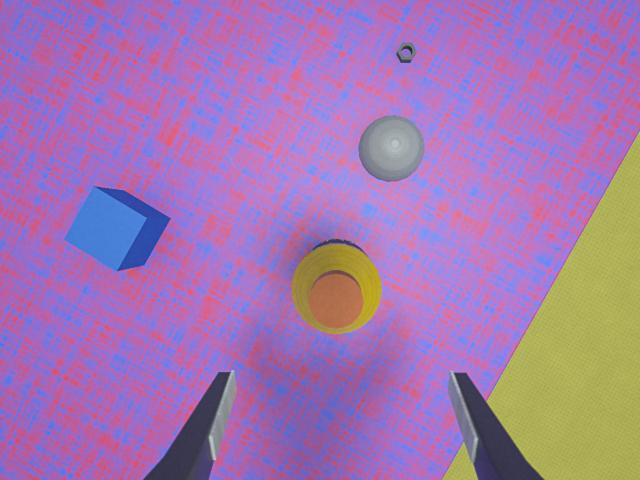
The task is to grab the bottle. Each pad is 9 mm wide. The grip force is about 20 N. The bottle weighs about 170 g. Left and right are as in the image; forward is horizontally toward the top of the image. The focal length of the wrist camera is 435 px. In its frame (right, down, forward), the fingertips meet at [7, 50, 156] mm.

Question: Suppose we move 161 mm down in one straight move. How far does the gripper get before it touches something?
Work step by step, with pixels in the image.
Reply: Path of the gripper's tip: [340, 380] to [340, 299]
Height above the table: 195 mm to 34 mm
Nothing is in the way.
Answer: All the way

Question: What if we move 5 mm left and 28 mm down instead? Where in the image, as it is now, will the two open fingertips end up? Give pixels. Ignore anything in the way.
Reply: [239, 356] and [419, 356]

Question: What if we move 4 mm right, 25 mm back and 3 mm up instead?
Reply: [246, 452] and [462, 454]

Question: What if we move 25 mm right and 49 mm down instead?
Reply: [313, 343] and [477, 343]

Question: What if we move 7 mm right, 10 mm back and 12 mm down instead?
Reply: [260, 395] and [458, 396]
